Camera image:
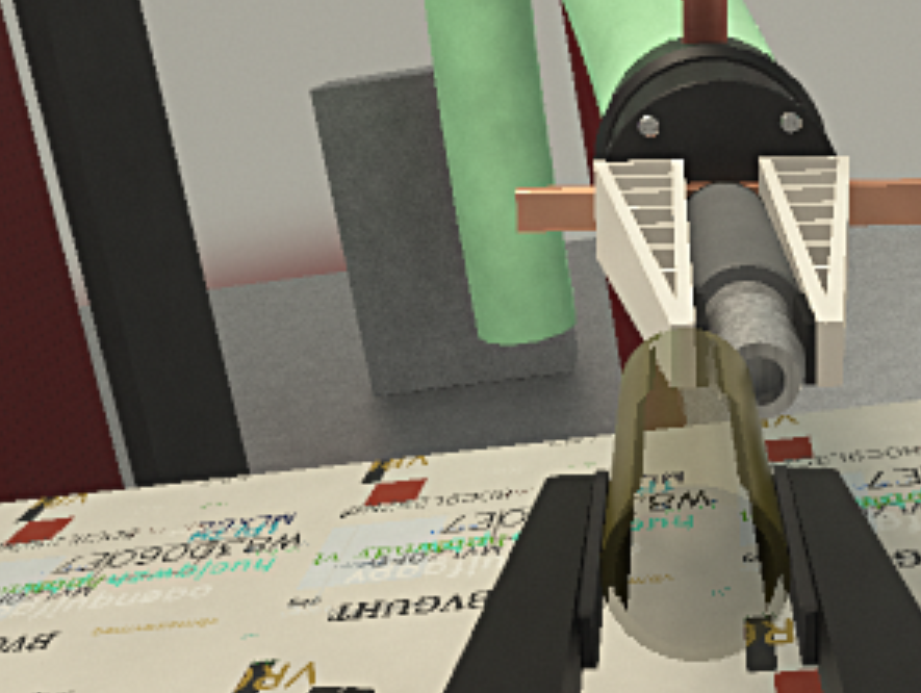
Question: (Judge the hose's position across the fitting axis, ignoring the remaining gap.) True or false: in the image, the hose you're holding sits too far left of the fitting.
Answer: True
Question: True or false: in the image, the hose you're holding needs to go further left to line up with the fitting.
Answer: False
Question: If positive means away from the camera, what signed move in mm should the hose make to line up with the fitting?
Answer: +3 mm
